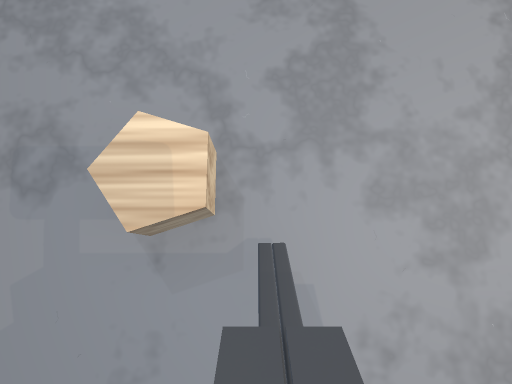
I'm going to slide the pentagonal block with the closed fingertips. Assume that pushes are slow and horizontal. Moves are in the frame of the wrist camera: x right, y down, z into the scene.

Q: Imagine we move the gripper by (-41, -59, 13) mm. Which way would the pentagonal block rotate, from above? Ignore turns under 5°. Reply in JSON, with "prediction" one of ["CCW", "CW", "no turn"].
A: {"prediction": "CCW"}

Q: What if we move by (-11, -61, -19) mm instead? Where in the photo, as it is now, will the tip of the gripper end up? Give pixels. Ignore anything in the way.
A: (250, 130)

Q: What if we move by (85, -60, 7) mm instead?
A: (424, 141)
